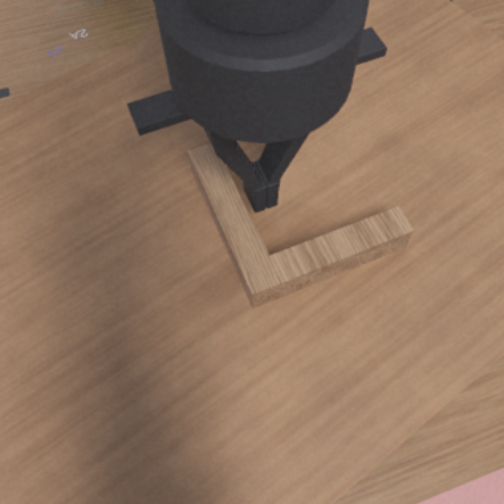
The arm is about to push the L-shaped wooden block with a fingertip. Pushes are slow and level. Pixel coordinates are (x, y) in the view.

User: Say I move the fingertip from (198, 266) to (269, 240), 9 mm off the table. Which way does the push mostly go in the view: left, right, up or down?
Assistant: right

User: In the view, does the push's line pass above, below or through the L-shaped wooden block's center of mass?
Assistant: Through it

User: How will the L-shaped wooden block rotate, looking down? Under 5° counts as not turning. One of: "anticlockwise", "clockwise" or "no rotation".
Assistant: no rotation
